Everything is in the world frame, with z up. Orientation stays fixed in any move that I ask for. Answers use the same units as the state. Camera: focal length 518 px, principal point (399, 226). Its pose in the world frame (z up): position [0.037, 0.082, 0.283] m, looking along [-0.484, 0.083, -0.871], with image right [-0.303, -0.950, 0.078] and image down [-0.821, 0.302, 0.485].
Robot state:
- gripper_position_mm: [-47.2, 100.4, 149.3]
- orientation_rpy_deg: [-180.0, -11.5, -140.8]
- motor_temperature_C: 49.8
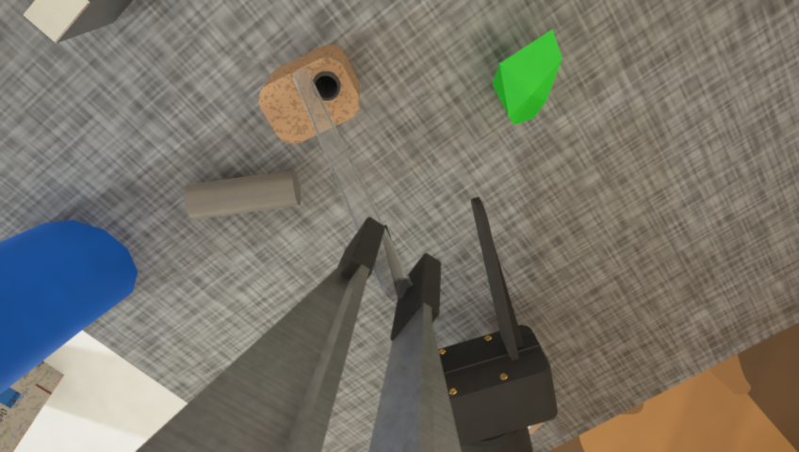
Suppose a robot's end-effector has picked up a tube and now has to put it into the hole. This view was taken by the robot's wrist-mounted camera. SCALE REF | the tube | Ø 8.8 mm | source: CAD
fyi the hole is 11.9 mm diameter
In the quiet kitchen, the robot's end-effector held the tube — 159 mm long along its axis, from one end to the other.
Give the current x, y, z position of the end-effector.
[-47.2, 100.4, 149.3]
